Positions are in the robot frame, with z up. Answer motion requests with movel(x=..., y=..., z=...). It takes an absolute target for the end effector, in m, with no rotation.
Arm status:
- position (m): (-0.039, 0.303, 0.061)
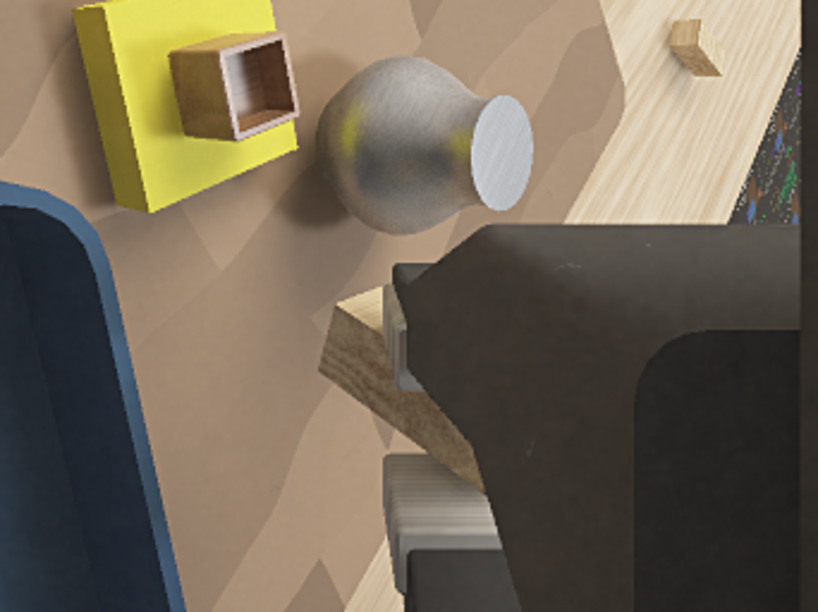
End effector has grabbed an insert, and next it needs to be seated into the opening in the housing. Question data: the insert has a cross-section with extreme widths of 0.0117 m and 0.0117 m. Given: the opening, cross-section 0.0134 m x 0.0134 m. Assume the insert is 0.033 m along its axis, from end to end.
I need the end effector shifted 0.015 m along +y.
movel(x=-0.039, y=0.318, z=0.061)
